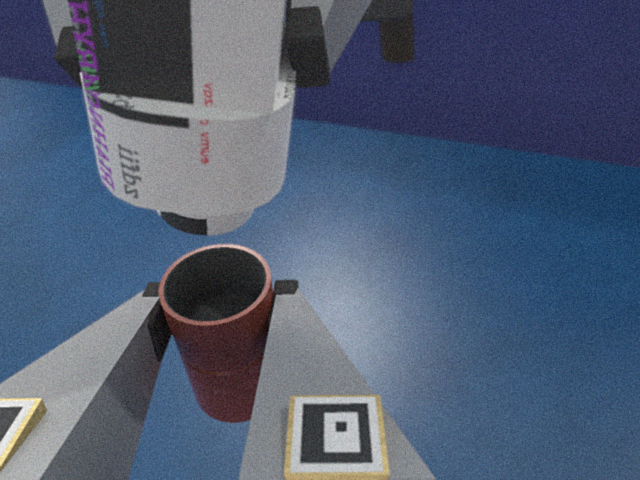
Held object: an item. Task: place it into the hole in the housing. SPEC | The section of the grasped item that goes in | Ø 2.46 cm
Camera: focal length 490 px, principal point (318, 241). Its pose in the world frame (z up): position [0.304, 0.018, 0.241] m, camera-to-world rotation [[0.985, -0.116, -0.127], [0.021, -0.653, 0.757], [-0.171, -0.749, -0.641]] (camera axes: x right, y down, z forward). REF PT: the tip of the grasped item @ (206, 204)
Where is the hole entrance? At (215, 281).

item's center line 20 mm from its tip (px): (205, 135)
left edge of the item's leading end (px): (158, 208)
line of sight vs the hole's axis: 45°
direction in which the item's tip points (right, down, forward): [-0.14, 0.73, 0.67]
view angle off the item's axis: 51°
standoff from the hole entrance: 22.6 mm
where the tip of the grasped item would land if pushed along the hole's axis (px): (220, 267)
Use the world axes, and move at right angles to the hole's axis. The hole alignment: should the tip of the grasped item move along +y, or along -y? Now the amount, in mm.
-y, 5.2 mm
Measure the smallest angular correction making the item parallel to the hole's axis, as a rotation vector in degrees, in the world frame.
[-1, -10, 0]
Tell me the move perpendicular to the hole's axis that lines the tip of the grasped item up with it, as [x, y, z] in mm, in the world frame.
[-0.6, -5.2, 0.0]
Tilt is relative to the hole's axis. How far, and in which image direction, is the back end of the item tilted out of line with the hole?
9° to the right
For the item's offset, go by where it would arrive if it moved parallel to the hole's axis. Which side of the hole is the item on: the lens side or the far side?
the far side
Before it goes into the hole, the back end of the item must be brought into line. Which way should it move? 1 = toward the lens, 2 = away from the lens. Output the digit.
2
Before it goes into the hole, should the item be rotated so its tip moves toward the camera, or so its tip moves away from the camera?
It should be rotated so its tip moves toward the camera.
